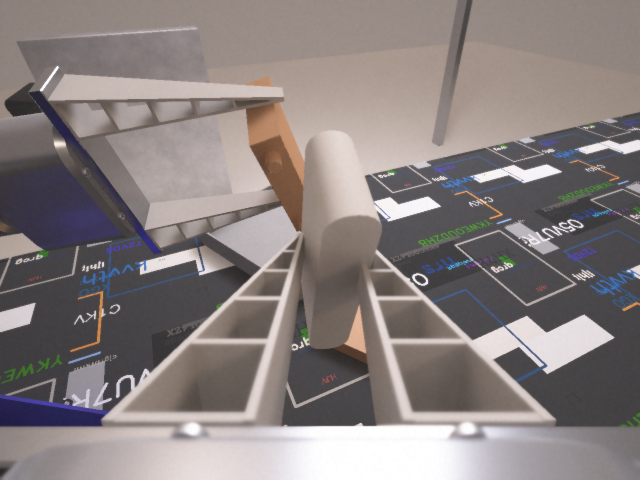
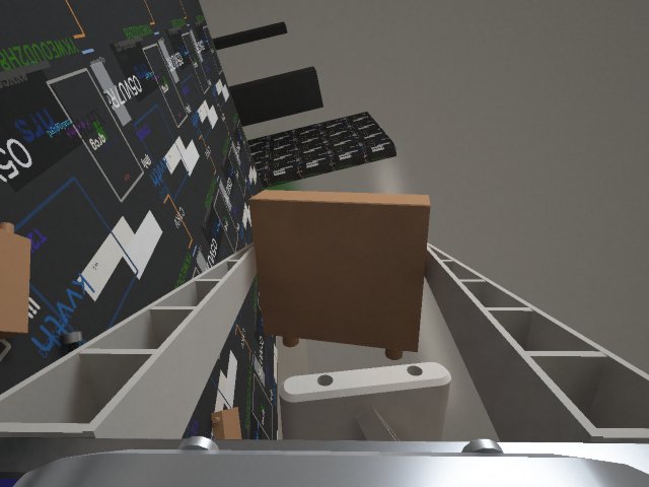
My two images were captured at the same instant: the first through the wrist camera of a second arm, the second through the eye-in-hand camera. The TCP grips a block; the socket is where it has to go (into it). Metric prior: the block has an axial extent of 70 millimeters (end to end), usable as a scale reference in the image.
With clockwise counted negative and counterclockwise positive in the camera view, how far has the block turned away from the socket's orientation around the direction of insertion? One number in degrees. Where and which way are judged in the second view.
-21°
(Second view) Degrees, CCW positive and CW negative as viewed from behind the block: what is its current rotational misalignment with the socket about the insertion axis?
-21°
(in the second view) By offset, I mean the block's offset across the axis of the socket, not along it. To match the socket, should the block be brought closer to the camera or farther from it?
Farther
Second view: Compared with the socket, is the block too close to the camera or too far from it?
Too close
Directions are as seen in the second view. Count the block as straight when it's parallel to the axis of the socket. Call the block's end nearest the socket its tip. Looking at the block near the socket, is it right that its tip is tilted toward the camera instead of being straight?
No
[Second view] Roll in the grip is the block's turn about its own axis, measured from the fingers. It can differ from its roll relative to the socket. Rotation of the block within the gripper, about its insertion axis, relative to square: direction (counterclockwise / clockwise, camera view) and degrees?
clockwise, 11°
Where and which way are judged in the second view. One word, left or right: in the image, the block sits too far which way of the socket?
left
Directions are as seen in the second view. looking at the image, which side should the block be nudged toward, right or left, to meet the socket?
right
